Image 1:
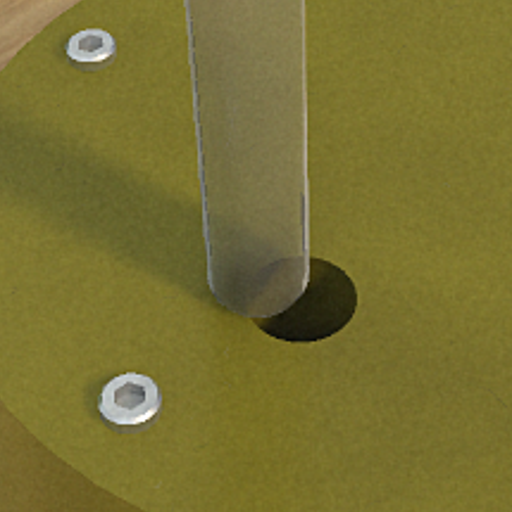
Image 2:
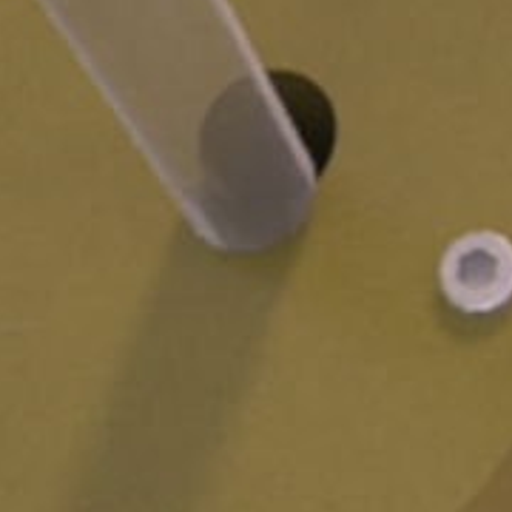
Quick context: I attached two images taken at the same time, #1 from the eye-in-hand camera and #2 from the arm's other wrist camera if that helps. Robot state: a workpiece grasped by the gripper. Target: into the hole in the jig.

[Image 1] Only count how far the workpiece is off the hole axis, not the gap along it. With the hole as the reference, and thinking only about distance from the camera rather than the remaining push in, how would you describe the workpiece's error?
Further from the camera than the target
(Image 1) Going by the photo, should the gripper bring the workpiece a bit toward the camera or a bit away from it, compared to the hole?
A bit toward the camera, 2.0 mm.
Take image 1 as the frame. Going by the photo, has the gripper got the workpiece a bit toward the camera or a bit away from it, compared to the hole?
A bit away from the camera, 2.0 mm.
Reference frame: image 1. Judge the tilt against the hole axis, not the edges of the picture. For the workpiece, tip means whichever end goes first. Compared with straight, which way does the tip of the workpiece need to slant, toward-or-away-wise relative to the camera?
Toward the camera
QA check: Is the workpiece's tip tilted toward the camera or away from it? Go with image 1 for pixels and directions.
The tip is tilted 7° away from the camera.
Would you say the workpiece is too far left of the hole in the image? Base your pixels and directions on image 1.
Yes
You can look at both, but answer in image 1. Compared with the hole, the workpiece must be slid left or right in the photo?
Right
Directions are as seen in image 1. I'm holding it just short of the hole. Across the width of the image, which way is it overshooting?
To the left.
